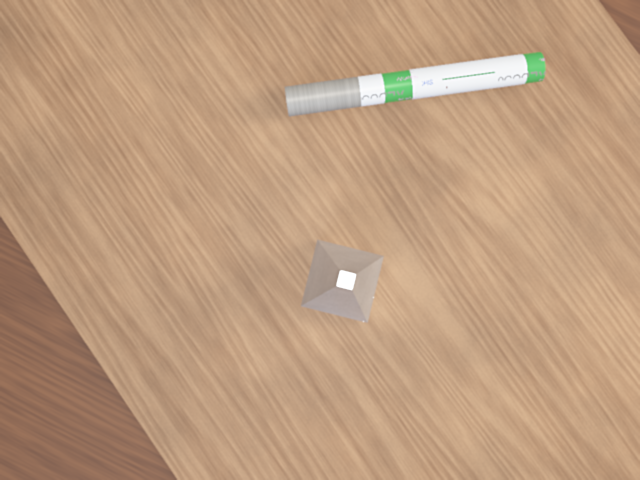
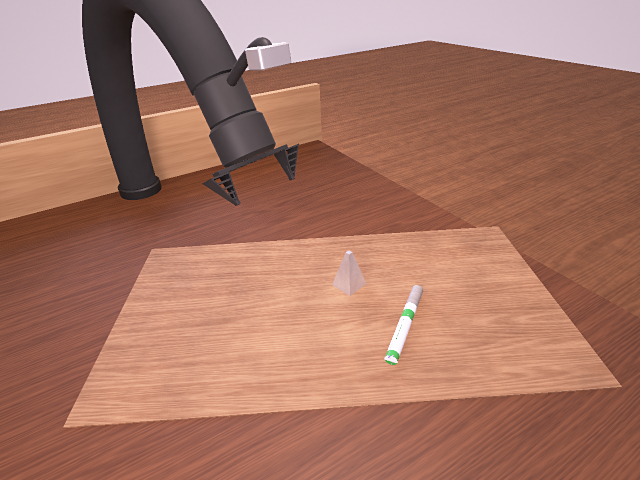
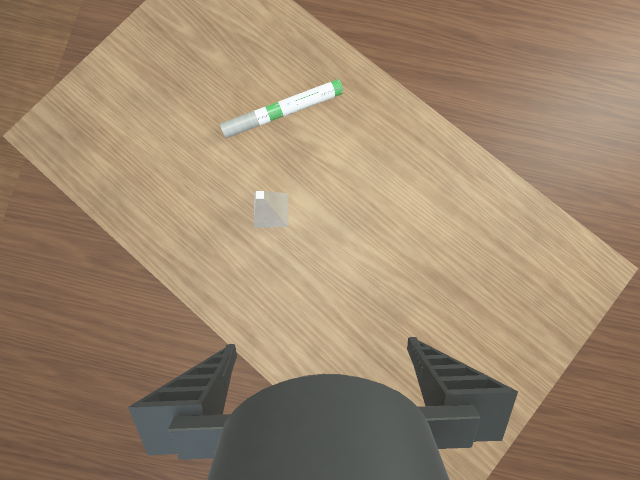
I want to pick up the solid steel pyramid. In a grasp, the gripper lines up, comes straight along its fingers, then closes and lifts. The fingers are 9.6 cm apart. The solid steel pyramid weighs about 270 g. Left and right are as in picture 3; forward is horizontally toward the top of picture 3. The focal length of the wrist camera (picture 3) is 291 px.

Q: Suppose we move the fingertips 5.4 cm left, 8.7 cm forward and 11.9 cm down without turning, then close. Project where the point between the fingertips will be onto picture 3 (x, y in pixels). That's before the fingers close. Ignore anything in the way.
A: [267, 228]

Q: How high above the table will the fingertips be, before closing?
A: 2.4 cm

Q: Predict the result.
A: The fingers miss it, and close on air.
